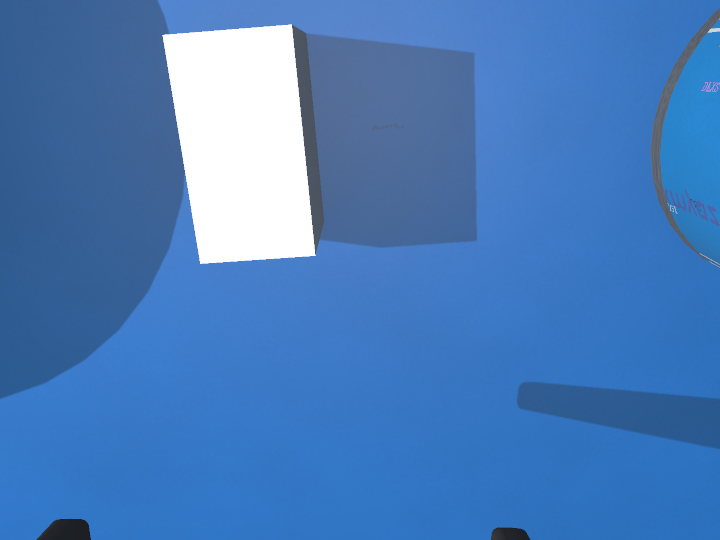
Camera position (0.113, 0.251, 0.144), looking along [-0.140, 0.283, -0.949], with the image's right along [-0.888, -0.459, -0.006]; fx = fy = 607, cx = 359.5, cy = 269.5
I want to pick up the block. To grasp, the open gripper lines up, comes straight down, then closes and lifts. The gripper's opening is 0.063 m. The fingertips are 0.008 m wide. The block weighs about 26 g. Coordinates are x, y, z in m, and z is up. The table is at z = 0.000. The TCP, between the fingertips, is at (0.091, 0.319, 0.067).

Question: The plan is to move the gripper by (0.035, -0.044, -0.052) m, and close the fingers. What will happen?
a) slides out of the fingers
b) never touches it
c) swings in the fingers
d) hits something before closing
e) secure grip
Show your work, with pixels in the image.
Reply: Open fingertips: (104, 141) and (404, 147)
Their height above the table: 0.015 m
Way in: clear.
The fingers overlap it by 0.013 m from their tips.
Width at the pads: 0.023 m
Once gripped, the pads press on it about 5° from head-on.
Weight: about 26 g
Center of mass: (255, 142), 0.001 m horizontally from the middle of where it's gripped
The pads can hold that.
Answer: e

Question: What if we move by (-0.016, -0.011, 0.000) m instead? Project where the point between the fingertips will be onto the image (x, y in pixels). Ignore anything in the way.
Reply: (411, 526)

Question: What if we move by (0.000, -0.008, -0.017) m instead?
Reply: (320, 436)

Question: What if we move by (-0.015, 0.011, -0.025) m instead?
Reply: (346, 516)

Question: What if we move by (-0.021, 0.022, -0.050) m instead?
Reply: (353, 488)
